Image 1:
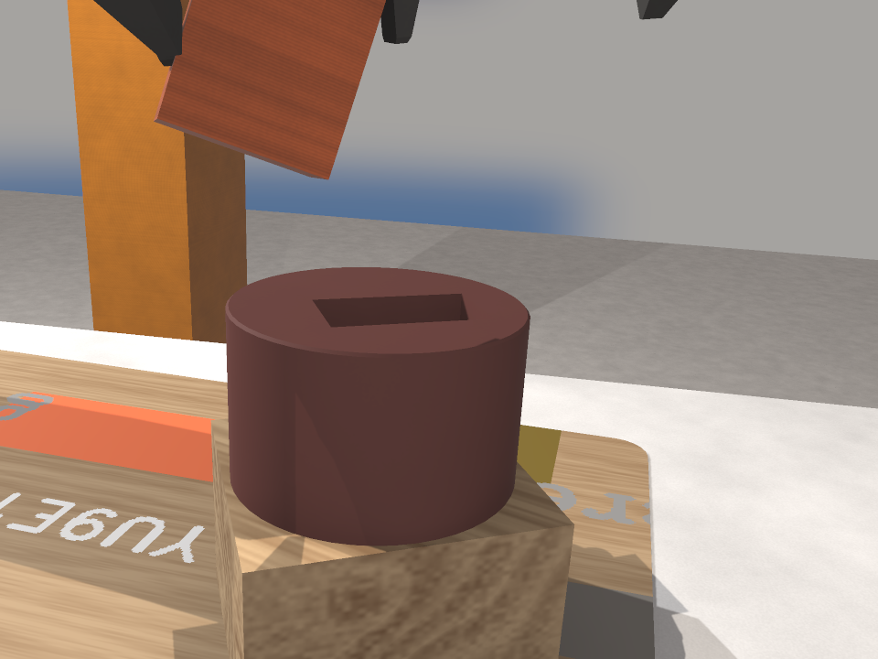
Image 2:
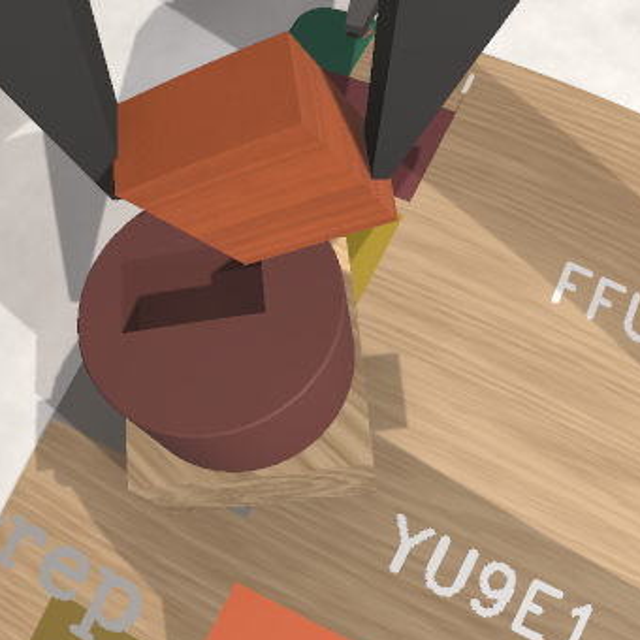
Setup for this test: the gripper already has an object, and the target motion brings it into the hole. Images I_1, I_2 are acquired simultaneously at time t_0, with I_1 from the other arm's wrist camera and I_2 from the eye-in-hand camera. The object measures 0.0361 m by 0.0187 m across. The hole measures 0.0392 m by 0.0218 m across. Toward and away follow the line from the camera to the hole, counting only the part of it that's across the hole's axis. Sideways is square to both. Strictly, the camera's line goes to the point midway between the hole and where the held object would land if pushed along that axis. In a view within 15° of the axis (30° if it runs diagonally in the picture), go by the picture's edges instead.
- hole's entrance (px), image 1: [401, 309]
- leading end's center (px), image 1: [240, 150]
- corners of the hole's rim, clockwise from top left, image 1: [312, 299], [461, 293], [494, 318], [331, 327]
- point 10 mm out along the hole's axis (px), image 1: [403, 268]
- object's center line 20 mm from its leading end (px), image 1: [268, 59]
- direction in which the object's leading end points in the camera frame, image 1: [-0.32, 0.94, 0.09]
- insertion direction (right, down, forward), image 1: [-0.05, 0.95, 0.32]
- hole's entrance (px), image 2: [190, 285]
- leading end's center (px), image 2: [313, 203]
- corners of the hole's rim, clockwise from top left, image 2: [121, 262], [259, 239], [265, 312], [121, 333]
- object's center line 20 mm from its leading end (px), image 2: [270, 169]
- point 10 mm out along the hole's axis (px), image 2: [180, 269]
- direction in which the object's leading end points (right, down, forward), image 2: [0.46, 0.06, 0.89]
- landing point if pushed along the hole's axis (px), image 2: [328, 276]
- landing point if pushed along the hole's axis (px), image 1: [243, 312]
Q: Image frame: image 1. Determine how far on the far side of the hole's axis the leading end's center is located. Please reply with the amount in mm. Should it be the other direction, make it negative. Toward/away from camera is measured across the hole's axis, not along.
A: -4.8
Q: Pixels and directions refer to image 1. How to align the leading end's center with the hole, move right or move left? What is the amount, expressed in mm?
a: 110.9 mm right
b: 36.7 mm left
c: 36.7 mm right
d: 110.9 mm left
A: c
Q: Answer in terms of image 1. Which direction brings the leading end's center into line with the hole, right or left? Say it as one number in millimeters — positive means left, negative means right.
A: -36.7
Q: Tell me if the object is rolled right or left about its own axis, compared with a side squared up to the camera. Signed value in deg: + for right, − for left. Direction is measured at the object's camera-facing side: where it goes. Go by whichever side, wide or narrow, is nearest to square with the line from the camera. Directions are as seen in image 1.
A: 7.1
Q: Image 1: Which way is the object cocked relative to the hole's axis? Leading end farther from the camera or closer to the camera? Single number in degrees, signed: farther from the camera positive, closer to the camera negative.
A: -10.8
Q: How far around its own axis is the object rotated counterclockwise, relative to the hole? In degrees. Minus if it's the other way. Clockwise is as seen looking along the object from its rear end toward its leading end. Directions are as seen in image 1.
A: 0.2
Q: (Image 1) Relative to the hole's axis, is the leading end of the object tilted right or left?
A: left
